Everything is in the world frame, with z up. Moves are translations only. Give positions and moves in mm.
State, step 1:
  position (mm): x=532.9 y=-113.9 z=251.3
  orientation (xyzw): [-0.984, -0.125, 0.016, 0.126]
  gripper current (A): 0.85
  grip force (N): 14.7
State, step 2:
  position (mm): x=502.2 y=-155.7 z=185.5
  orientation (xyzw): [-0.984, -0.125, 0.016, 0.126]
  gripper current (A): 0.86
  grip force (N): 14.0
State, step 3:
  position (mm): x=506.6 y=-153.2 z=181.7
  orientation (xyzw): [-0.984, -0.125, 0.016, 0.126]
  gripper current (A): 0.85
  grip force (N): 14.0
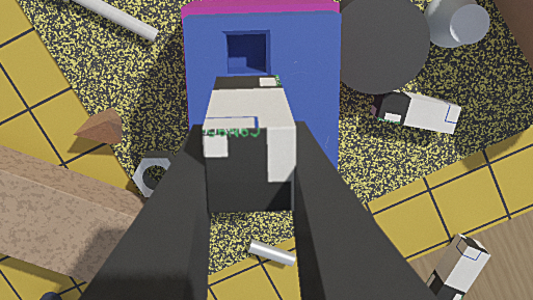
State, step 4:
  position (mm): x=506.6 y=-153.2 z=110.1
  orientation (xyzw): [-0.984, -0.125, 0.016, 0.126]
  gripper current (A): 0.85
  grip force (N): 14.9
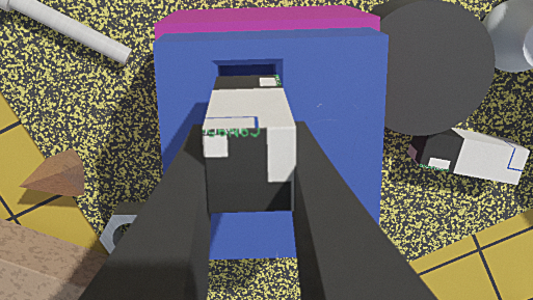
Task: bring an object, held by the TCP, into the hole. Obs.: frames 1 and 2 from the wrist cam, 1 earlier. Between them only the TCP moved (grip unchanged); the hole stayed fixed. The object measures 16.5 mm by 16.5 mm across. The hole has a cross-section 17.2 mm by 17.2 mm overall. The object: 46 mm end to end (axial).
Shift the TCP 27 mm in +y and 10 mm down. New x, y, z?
x=506.6 y=-126.2 z=100.1

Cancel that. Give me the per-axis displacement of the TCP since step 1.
x=-26.3 y=-39.3 z=-141.2

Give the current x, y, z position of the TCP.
x=506.6 y=-153.2 z=110.1
